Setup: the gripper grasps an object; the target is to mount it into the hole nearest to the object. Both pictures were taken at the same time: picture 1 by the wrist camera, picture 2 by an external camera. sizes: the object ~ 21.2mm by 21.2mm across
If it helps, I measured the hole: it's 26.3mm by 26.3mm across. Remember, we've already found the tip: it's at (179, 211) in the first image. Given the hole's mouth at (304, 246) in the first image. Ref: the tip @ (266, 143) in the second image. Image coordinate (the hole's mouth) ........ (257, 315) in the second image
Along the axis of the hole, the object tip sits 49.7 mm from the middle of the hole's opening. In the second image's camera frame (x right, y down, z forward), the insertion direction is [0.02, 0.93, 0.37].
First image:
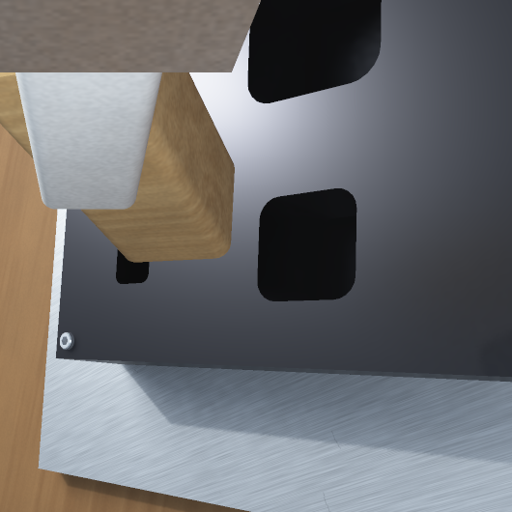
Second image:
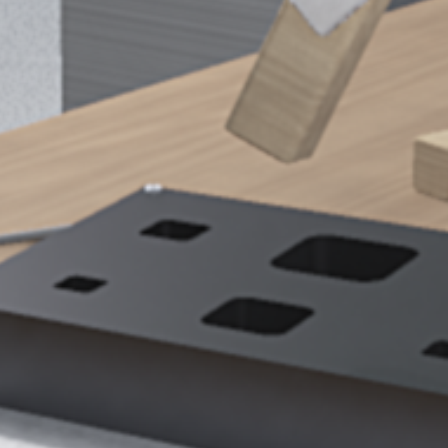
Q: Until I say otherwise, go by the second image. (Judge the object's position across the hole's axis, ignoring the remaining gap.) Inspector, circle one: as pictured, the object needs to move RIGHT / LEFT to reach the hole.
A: Left
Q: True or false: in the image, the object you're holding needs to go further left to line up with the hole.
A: True
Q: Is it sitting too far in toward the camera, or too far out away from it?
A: Too far in toward the camera
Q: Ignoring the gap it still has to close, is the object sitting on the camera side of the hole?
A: Yes
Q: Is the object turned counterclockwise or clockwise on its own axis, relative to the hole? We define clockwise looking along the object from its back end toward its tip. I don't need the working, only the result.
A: Counterclockwise
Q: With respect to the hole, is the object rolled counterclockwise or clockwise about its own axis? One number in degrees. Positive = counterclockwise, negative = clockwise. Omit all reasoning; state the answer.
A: 5
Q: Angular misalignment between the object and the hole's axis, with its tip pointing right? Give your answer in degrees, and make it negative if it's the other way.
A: -25
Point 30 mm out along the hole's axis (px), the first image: (229, 222)
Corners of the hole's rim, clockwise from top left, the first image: (260, 199), (357, 185), (355, 299), (256, 302)
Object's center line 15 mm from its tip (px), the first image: (154, 175)
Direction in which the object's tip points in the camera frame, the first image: [0.39, 0.37, 0.84]
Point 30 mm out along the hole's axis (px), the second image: (259, 211)
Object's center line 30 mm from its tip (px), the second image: (316, 42)
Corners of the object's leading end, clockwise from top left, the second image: (223, 129), (247, 123), (309, 158), (286, 164)
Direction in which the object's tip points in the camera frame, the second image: [-0.40, 0.84, 0.35]
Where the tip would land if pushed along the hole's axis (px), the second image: (264, 319)
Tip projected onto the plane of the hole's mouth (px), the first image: (315, 252)
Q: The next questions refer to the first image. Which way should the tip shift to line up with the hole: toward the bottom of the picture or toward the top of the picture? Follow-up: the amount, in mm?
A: Up, 0.7 mm
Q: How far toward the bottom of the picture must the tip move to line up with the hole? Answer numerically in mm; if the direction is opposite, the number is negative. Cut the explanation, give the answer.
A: -0.7
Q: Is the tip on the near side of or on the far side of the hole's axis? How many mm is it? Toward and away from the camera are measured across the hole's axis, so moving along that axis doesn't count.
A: Near side, 3.3 mm
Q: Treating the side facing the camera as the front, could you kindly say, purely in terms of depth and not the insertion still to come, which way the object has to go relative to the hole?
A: Toward the back
